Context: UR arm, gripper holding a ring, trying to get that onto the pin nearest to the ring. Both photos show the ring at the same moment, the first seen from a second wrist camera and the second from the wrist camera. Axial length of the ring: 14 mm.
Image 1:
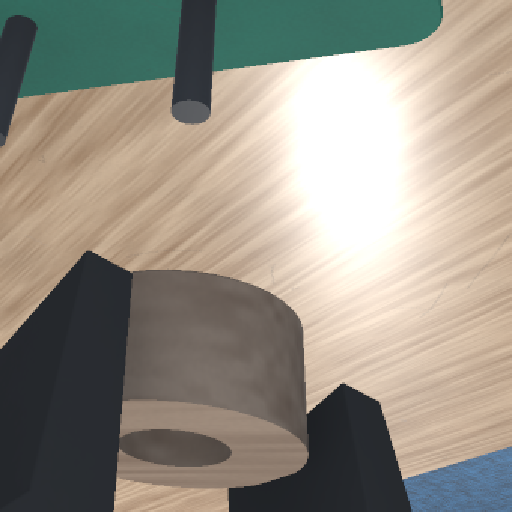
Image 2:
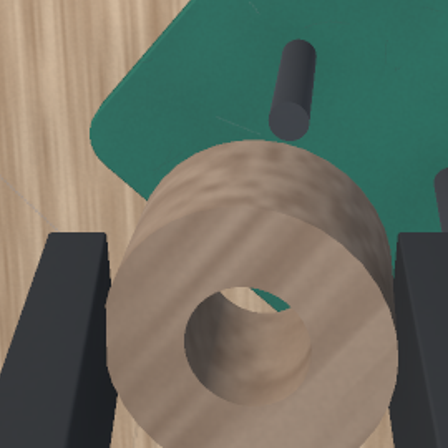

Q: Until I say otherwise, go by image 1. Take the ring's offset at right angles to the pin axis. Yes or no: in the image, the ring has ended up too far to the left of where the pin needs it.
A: No

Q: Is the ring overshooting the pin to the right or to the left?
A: right

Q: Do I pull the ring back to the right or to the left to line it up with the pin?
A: left
